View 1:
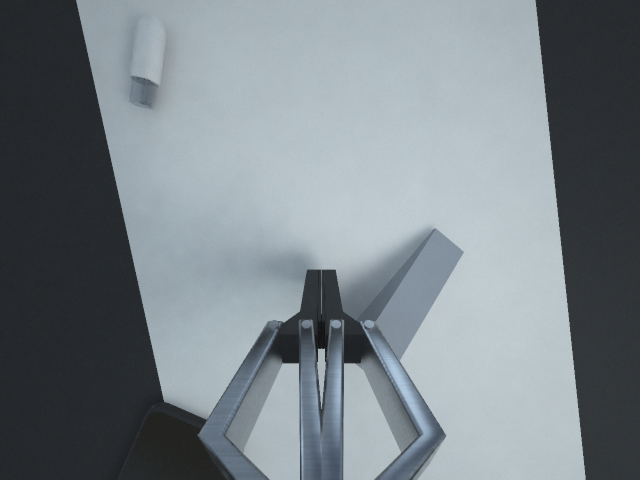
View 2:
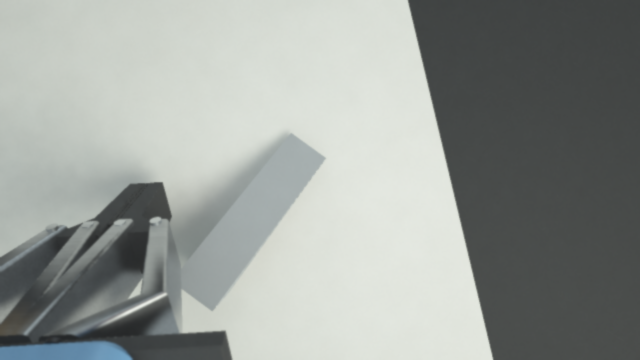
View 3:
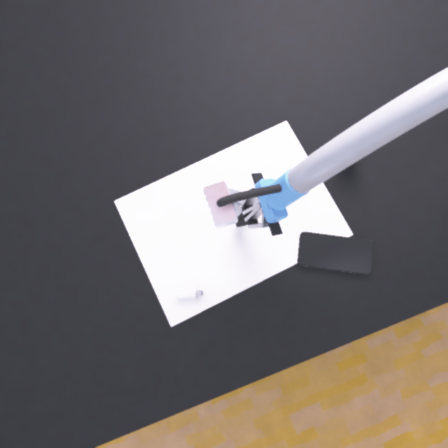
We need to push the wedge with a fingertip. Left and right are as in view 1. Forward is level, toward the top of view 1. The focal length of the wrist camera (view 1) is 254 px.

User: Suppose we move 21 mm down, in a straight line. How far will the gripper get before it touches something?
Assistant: About 10 mm

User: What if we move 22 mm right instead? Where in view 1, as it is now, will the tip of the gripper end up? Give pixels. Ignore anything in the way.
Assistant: [356, 283]
